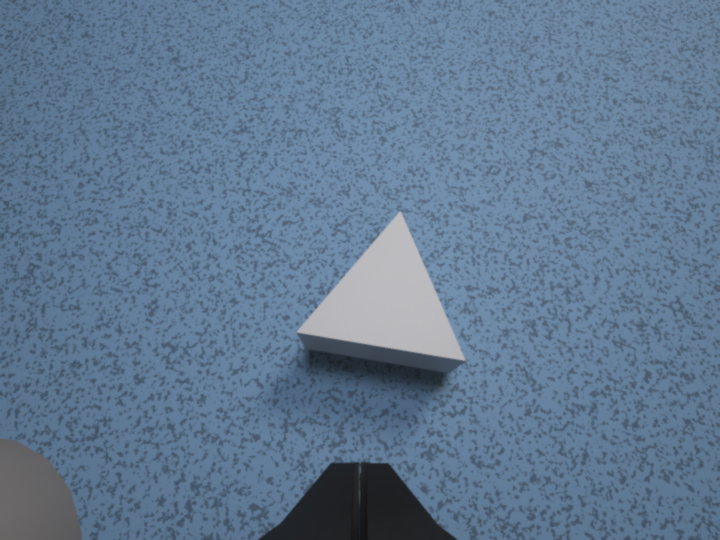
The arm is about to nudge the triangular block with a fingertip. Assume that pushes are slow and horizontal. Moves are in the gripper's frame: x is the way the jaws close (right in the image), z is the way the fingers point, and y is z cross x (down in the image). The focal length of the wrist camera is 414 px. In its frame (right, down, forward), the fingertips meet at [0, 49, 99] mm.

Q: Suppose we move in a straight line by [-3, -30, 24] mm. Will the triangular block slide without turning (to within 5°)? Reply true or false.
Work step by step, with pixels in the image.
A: The push goes from [359, 474] to [348, 320].
In the image, it goes mostly up.
The center of mass is at [385, 308].
The push's line passes left of the center of mass.
Pushing up, left of the center of mass, turns it clockwise.
Answer: false
